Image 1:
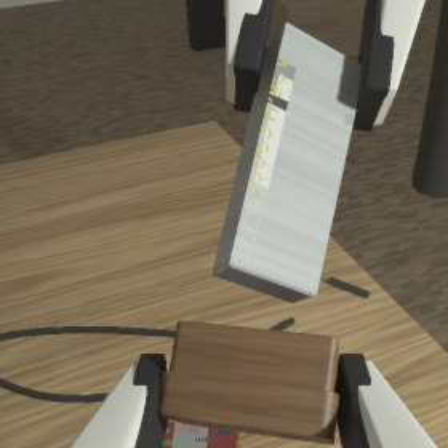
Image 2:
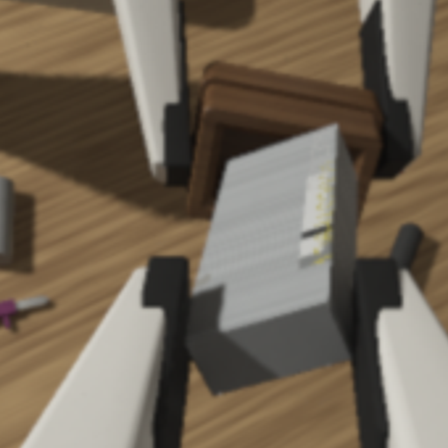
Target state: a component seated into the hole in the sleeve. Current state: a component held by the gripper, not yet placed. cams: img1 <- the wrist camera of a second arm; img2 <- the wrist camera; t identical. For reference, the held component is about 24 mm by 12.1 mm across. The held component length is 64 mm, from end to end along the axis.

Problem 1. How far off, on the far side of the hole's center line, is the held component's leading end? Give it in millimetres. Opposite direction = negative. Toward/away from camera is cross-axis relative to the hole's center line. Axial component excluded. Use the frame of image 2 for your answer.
-9
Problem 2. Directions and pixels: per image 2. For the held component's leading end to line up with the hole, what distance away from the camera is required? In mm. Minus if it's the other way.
+9
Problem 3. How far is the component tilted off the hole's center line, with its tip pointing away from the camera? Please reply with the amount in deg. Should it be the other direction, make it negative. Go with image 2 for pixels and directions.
+1.0
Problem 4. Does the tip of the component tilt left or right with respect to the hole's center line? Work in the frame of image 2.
right
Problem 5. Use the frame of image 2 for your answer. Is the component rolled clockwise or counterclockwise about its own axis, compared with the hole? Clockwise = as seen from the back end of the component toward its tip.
counterclockwise
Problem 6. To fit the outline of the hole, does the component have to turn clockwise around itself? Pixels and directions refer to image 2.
yes
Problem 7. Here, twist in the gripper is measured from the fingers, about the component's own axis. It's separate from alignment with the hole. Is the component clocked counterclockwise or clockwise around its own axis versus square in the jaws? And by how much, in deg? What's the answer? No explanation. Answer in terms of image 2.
counterclockwise, 22.4°
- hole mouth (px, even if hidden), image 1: (262, 341)
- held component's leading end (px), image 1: (263, 286)
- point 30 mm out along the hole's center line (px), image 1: (278, 233)
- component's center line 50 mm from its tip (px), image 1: (304, 105)
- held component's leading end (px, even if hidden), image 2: (292, 167)
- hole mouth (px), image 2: (281, 179)
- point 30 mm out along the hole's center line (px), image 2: (282, 248)
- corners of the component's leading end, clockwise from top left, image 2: (232, 161), (335, 126), (353, 172), (252, 205)
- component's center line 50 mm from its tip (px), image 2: (274, 299)
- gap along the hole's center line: 12 mm
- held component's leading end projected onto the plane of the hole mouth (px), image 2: (291, 142)
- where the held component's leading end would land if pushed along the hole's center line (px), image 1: (256, 332)
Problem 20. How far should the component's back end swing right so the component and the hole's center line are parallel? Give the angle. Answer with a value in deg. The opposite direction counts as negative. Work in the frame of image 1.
-4.3
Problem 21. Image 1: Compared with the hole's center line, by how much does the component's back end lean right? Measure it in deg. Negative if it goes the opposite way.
+4.3
